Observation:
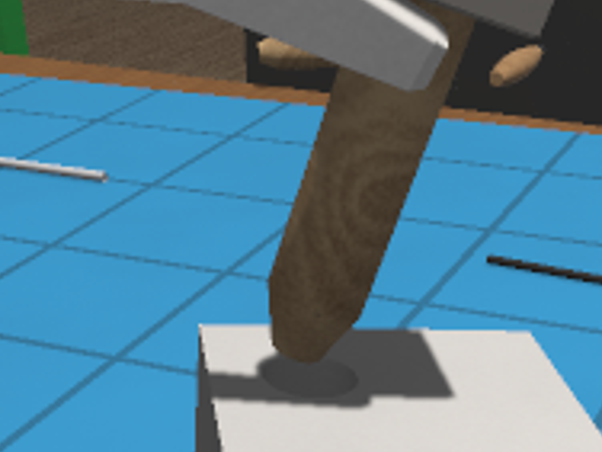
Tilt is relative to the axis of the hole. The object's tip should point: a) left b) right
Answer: b
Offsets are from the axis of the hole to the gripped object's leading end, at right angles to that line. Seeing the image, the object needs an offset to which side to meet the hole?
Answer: The right
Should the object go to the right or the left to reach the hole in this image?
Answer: The right
